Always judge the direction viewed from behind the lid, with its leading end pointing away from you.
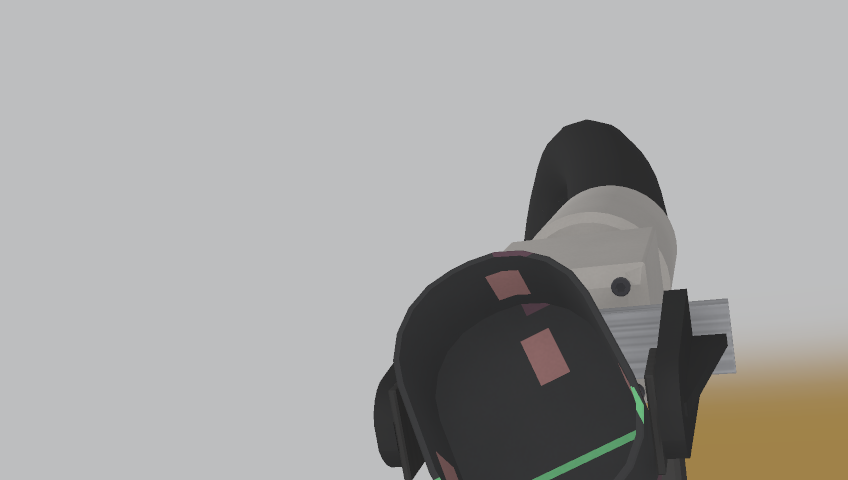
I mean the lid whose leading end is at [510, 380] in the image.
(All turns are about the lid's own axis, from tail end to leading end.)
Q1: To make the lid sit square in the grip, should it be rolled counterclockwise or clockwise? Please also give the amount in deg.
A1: counterclockwise, 24°
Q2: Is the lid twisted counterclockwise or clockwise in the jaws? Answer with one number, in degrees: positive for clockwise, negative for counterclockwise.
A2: 24
